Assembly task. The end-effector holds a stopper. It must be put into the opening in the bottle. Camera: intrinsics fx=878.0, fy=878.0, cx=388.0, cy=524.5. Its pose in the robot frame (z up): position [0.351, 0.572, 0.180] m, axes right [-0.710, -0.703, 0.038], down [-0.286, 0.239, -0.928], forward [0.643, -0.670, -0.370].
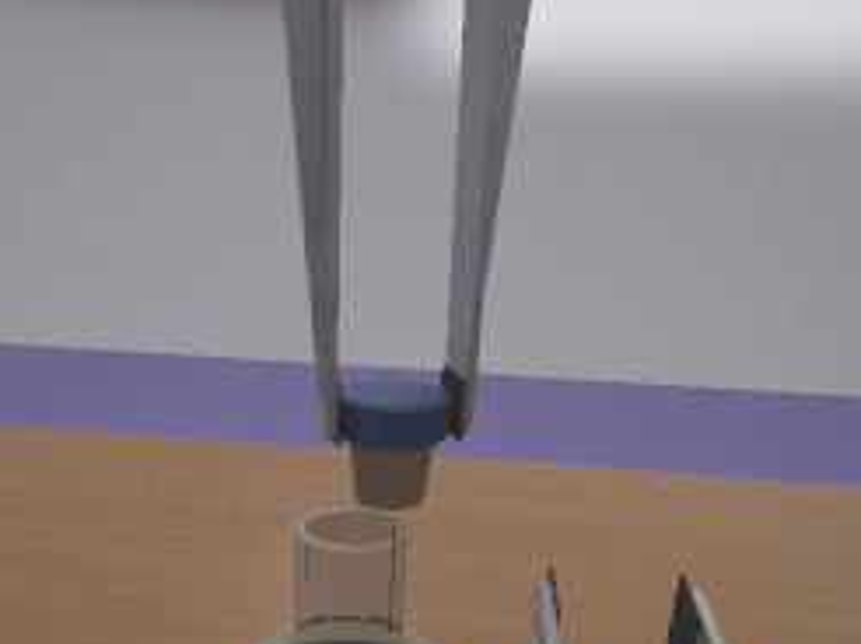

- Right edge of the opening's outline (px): (395, 529)
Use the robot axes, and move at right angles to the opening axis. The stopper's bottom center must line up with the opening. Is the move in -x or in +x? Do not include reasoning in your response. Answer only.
-x
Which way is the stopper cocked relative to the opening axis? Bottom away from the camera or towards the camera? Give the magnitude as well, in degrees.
0.6 degrees away
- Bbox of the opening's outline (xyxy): [305, 511, 395, 545]
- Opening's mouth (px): (350, 527)
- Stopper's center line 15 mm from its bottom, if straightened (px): (392, 435)
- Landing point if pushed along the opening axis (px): (389, 498)
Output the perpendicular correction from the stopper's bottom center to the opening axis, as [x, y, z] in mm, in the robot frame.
[-7.4, 19.2, 0.0]
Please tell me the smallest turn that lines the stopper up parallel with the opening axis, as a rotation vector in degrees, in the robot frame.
[1, 0, 0]
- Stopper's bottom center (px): (389, 497)
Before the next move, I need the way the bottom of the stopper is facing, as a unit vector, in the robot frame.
[0.00, -0.01, -1.00]
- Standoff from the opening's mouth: 0.2 mm
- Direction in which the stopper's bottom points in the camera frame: [-0.03, 0.92, 0.38]
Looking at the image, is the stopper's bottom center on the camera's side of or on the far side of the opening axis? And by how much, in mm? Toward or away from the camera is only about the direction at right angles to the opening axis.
18.8 mm to the far side
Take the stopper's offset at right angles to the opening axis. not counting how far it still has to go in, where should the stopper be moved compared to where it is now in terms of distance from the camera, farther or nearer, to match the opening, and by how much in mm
nearer, 18.8 mm
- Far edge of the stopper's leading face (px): (389, 486)
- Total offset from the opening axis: 20.6 mm
